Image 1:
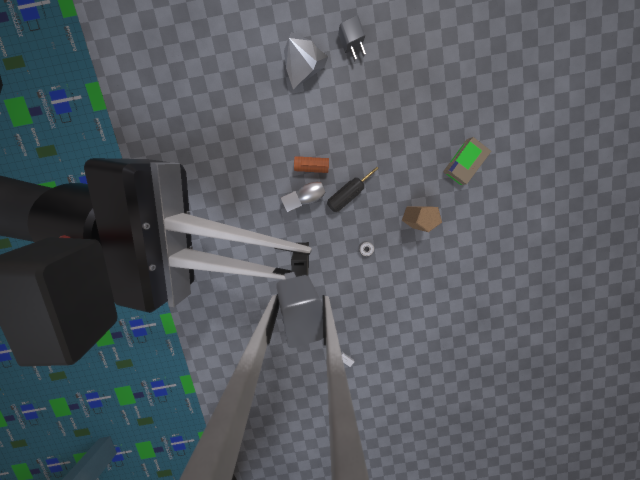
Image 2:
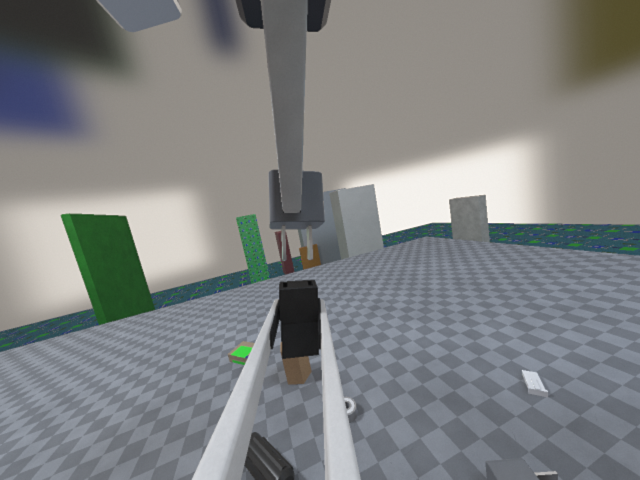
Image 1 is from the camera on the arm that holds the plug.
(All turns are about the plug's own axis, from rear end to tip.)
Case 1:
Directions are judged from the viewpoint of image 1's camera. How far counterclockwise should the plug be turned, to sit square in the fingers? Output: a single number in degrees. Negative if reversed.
-6
